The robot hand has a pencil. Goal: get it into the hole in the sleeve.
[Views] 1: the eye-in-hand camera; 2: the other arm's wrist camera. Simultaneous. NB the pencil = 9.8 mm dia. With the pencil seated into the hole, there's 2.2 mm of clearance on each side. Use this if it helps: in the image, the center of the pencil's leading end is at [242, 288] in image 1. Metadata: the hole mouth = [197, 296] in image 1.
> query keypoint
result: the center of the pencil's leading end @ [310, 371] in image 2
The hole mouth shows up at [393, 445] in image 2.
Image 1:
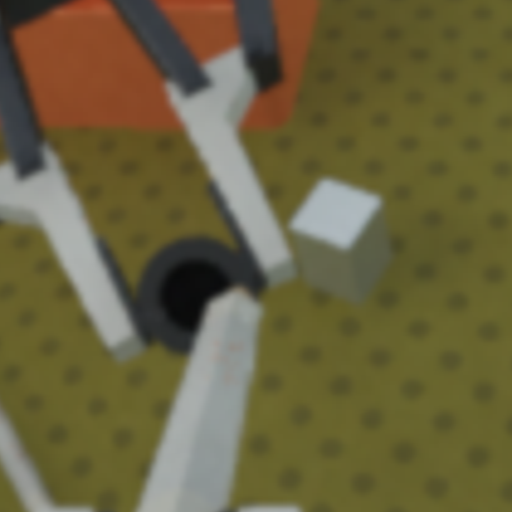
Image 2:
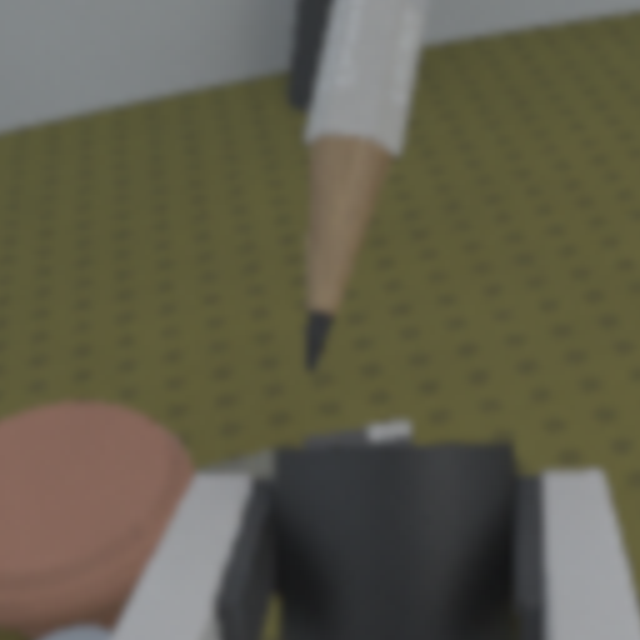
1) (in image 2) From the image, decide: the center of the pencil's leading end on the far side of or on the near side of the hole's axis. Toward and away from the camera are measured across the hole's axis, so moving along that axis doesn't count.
Far side
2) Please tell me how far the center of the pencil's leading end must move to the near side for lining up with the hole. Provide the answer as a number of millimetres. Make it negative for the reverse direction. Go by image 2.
3.4
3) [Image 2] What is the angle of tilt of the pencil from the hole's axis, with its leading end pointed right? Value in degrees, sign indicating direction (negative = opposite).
-11
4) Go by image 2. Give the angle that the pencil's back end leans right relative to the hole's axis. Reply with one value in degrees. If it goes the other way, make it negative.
11
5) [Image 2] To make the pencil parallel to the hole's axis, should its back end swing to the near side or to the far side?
Near side
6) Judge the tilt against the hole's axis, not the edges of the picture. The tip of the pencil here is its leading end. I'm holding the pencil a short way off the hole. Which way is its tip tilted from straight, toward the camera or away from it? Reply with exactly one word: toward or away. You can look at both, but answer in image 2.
toward
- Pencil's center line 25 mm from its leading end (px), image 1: [234, 320]
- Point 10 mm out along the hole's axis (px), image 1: [197, 296]
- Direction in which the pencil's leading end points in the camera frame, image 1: [0.08, -0.34, 0.94]
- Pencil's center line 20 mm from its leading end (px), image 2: [345, 181]
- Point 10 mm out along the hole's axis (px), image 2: [391, 342]
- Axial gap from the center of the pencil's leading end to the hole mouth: 7.5 mm
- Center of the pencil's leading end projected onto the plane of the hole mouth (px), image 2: [312, 447]
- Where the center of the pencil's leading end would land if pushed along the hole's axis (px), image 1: [241, 289]
